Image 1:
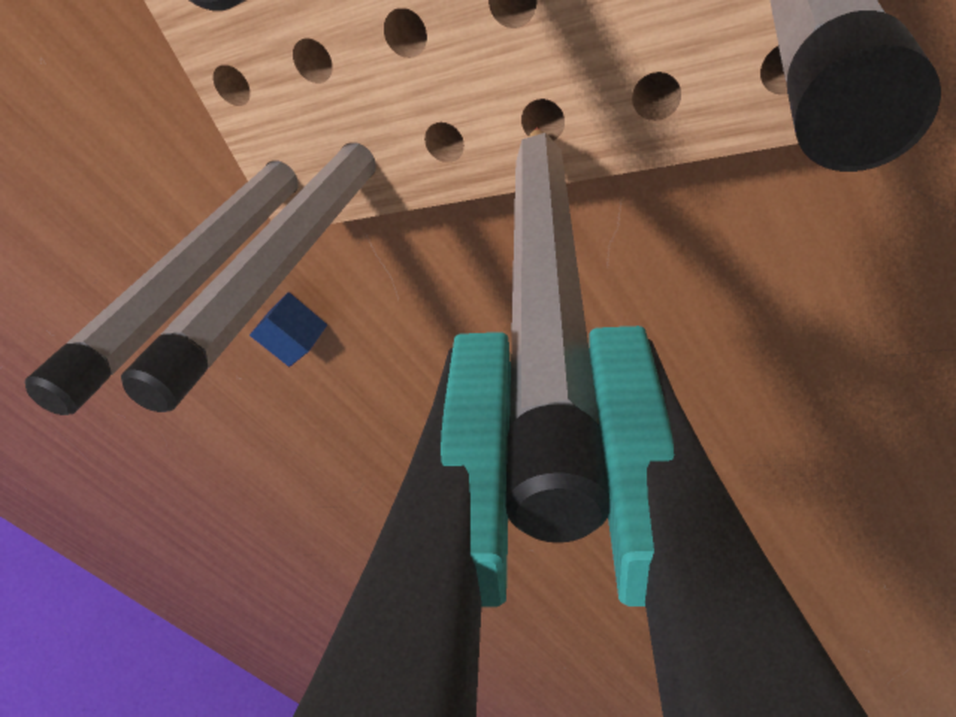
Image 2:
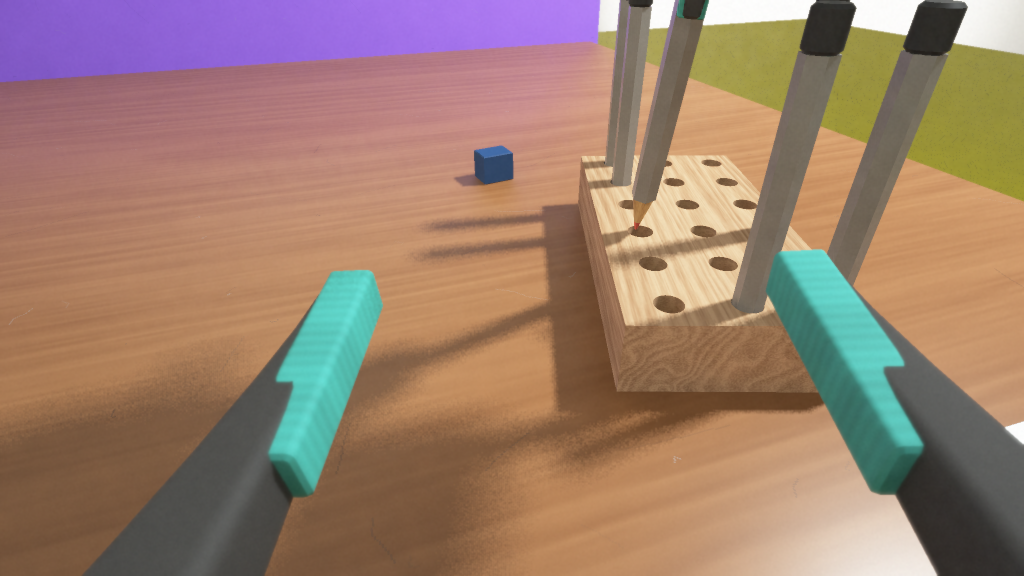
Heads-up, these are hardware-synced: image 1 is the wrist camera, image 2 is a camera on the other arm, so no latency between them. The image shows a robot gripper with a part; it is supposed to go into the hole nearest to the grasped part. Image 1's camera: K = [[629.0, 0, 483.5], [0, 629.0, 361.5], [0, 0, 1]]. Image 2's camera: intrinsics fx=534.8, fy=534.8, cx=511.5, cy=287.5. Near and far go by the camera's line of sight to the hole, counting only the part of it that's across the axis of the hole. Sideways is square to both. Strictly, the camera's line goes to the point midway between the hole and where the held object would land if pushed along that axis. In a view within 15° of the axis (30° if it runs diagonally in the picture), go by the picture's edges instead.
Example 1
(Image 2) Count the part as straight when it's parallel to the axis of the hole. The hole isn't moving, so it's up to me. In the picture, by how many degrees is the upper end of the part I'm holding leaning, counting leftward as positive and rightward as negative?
-4.8°

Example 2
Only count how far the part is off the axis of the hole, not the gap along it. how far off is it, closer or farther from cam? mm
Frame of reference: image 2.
farther, 1 mm

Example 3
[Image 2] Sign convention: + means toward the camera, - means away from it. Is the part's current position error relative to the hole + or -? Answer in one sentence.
The error is -.

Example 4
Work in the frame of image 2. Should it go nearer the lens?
Yes

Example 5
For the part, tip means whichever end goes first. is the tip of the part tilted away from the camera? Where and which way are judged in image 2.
yes

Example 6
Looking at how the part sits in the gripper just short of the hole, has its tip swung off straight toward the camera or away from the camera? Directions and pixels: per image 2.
Its tip has swung 12.9° away from the camera.

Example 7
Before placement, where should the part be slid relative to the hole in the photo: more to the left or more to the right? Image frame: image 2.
It should be slid more to the right.

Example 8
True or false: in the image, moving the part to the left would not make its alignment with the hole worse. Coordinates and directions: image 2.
False
